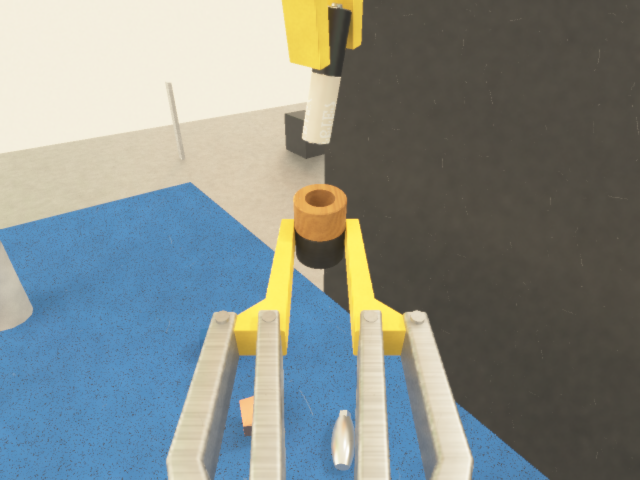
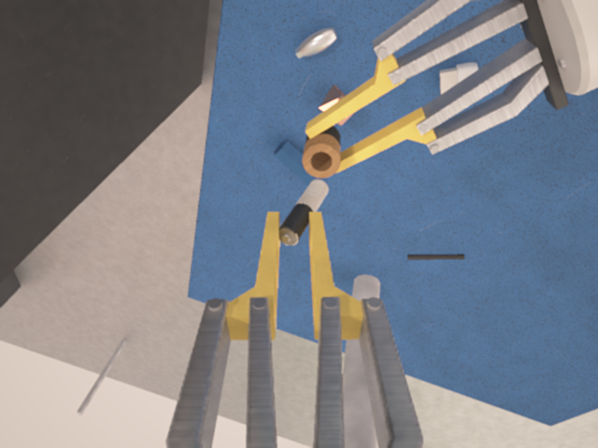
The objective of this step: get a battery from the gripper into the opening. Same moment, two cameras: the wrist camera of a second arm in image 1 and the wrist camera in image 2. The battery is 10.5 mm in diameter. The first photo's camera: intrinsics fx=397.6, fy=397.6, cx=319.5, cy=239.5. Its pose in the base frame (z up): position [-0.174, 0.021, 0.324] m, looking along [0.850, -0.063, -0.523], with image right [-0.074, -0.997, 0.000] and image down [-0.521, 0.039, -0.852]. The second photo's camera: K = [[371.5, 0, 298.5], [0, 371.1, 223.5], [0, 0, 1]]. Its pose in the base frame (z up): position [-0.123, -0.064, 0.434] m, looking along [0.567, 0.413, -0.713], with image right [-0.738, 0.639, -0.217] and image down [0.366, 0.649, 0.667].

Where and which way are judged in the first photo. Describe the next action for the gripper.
Tilt the battery's rear end 9 degrees left and 14 degrees toward the camera, pivoting on its tip. Shift the battery 2 mm right and 1 mm toward the camera. Then slide it straight in.
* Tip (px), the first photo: (315,140)
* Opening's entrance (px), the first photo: (320,198)
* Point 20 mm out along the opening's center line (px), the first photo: (320,155)
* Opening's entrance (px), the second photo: (321,161)
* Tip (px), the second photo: (319,187)
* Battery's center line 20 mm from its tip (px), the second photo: (306,207)
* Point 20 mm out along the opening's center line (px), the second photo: (319,179)
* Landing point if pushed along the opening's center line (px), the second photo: (321,165)
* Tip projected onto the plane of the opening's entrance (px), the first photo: (315,196)
